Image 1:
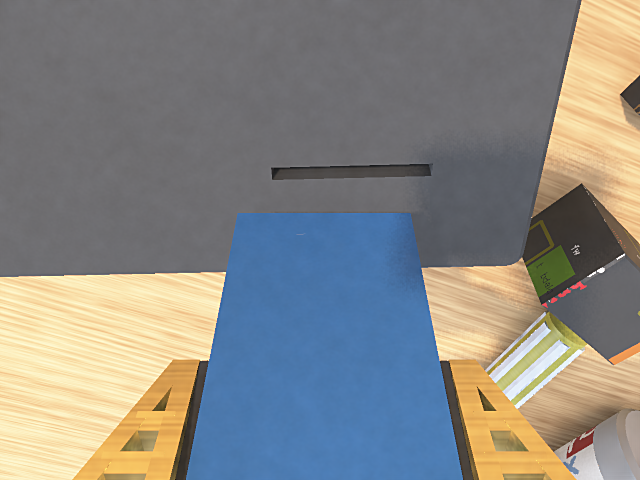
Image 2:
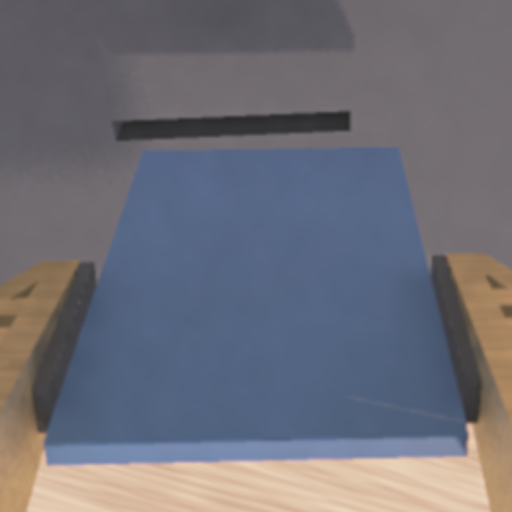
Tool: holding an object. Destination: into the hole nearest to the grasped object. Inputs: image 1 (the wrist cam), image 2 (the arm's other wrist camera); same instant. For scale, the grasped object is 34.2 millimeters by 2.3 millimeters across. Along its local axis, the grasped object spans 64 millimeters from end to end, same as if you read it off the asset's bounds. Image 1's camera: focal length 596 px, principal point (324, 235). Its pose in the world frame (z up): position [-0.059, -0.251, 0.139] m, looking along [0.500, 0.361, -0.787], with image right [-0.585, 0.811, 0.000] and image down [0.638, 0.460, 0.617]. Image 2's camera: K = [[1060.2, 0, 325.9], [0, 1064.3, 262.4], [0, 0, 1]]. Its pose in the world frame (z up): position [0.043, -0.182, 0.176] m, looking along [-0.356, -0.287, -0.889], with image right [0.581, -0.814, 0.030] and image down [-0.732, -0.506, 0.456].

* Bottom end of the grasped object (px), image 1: (324, 217)
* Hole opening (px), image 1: (351, 171)
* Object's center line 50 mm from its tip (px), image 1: (324, 438)
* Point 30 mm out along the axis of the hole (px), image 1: (357, 261)
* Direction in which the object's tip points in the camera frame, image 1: [0.00, -0.61, 0.79]
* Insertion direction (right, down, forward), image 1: [0.00, -0.62, 0.79]
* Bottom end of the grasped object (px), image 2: (271, 156)
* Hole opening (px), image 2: (232, 126)
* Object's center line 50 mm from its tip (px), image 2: (261, 357)
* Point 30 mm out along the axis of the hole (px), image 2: (220, 210)
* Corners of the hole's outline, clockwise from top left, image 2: (111, 121), (350, 110), (351, 131), (114, 141)
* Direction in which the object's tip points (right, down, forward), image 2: [-0.03, -0.46, 0.89]
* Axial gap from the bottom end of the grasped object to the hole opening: 15.1 mm
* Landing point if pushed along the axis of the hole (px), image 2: (272, 118)
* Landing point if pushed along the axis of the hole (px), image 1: (324, 176)
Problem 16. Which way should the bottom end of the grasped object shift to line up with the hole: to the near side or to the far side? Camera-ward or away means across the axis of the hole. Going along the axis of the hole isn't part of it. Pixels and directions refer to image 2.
Far side
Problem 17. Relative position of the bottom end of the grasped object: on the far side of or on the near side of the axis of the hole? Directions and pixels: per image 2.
Near side
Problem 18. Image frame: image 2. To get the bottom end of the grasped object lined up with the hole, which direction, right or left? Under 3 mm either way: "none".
Left
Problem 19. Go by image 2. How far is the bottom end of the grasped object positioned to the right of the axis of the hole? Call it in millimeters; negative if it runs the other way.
5.9
